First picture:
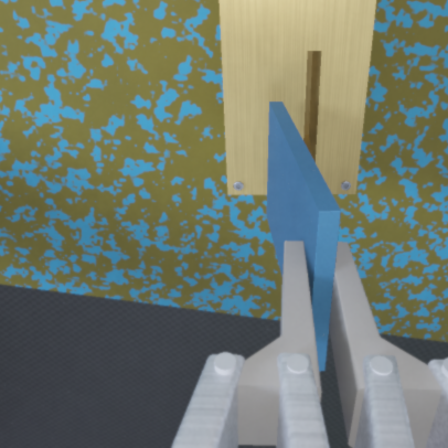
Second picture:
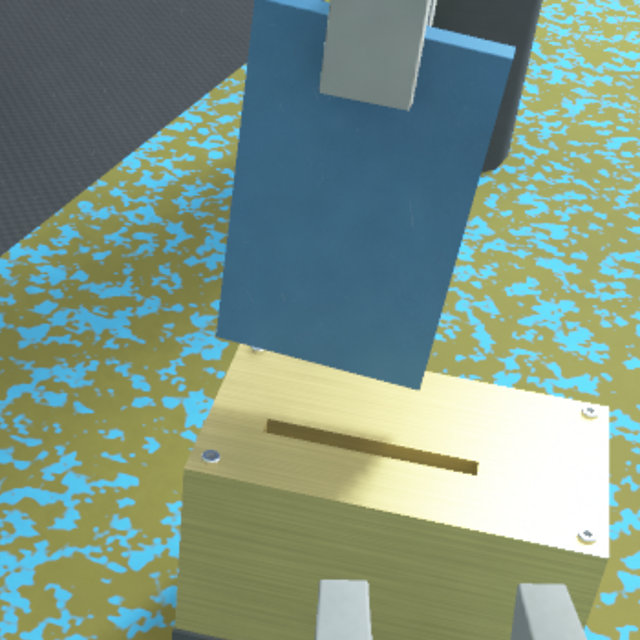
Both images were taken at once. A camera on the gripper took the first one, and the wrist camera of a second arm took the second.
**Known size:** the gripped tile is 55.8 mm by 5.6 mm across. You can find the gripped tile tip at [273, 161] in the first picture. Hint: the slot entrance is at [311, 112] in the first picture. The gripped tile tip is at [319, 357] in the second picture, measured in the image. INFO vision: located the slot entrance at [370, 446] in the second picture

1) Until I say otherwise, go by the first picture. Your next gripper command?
Tilt the gripped tile's rear end 7° to the left and 2° away from the viewer, pivoting on its leading end. Shift the gripped tile 20 mm to the right and 16 mm toward the viewer. Then guide it straight in.
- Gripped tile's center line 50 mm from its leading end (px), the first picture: [293, 217]
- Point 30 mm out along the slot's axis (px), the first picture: [317, 140]
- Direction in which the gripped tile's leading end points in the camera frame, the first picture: [-0.10, -0.44, 0.89]
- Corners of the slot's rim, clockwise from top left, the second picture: [267, 418], [479, 461], [477, 476], [262, 432]
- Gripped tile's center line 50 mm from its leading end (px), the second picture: [350, 200]
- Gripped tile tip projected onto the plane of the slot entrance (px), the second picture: [314, 396]
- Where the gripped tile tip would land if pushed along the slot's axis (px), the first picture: [273, 149]
